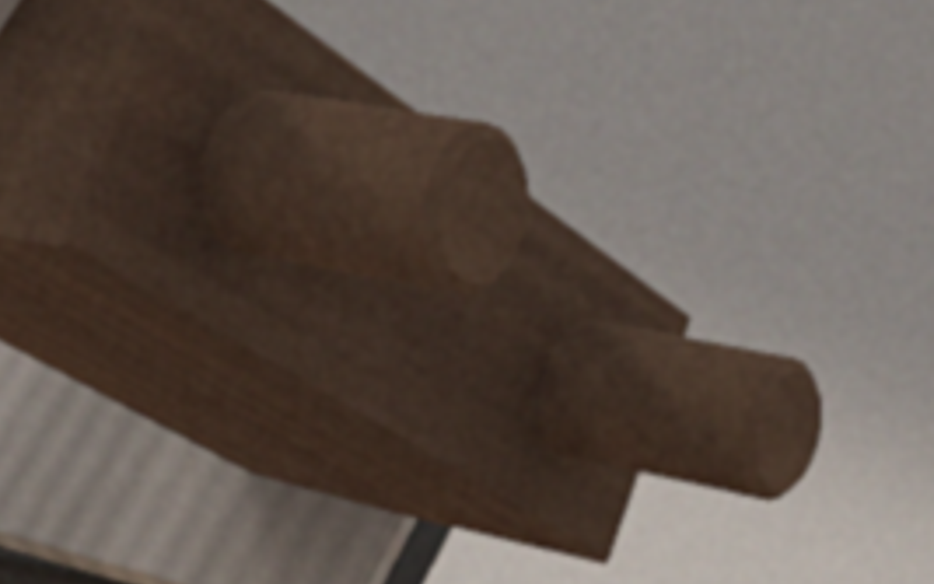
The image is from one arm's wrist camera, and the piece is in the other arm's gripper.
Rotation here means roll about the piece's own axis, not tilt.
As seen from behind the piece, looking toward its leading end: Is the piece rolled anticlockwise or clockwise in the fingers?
clockwise

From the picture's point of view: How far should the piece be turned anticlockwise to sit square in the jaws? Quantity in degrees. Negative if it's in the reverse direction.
-18

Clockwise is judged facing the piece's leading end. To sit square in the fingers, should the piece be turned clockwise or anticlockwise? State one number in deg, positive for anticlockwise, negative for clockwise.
-18
